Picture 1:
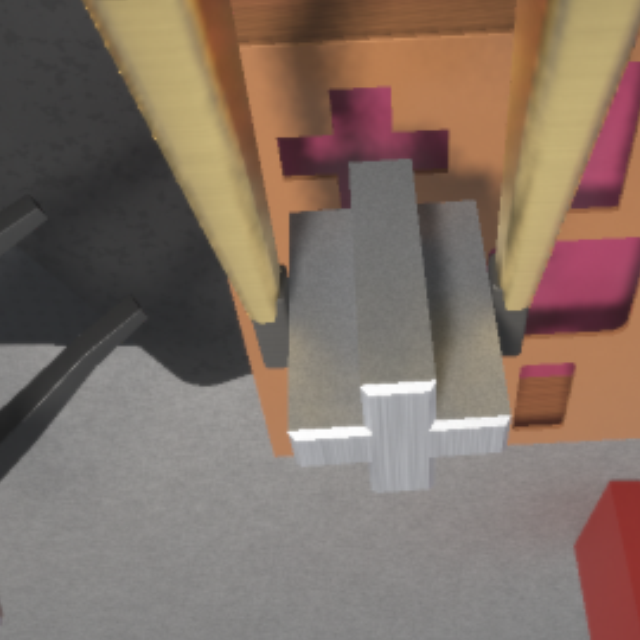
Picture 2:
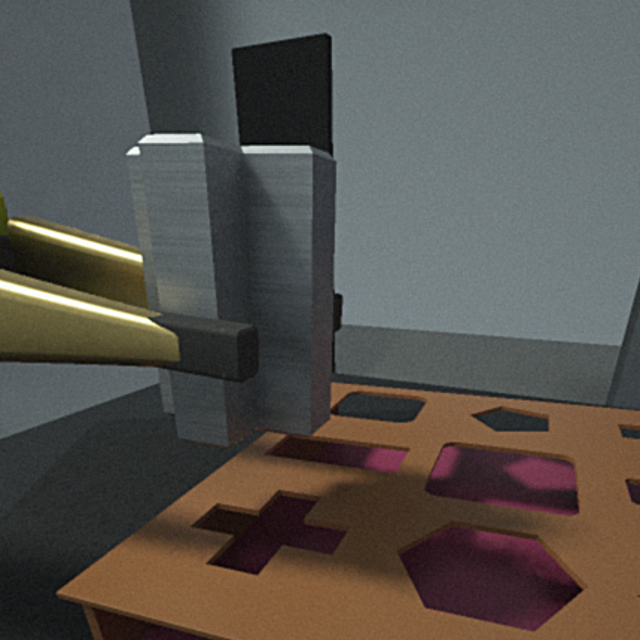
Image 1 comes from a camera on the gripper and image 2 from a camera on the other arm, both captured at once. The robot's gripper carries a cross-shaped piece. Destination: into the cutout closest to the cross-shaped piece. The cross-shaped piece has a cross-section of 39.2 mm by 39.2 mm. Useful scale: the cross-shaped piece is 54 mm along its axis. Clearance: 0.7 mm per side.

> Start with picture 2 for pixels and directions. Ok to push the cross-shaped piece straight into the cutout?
No. Tilt the cross-shaped piece's rear end 2° left, pivoting on its leading end. Move the cross-shaped piece 3.1 mm right and 6.1 mm closer to the camera. Then push it straight in.

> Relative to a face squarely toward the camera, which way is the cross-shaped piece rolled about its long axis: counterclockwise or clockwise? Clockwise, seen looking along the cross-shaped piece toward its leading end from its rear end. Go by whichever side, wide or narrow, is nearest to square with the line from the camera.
Clockwise
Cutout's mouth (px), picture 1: (364, 155)
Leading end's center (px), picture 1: (383, 221)
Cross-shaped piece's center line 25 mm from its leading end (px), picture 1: (390, 315)
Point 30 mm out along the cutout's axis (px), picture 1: (367, 248)
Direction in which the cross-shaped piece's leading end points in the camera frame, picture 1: [-0.06, -0.78, 0.62]
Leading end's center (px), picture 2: (247, 420)
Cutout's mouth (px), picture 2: (269, 526)
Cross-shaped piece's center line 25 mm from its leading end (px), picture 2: (240, 312)
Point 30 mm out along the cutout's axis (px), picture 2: (260, 418)
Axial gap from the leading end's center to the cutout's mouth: 27.6 mm
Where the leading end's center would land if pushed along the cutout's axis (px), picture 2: (257, 516)
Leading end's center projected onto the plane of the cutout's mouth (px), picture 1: (379, 137)

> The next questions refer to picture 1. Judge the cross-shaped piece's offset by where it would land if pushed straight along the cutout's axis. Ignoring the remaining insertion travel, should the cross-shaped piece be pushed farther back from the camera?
Yes.

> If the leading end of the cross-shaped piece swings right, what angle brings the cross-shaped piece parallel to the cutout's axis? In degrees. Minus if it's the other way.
1

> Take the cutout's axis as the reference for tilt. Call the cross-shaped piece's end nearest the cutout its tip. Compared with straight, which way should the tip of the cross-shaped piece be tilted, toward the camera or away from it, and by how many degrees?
Away from the camera, 2°

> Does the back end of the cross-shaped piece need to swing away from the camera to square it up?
No
